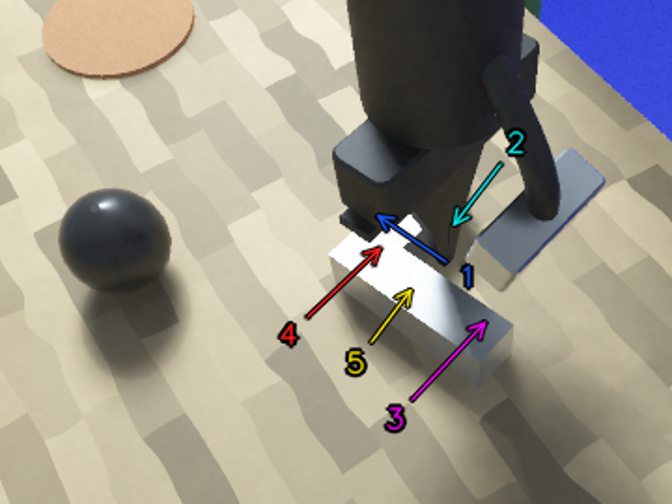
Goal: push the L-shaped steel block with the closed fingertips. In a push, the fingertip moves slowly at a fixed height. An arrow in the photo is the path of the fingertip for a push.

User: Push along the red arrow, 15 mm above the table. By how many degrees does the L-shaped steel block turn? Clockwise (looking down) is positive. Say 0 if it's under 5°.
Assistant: 25
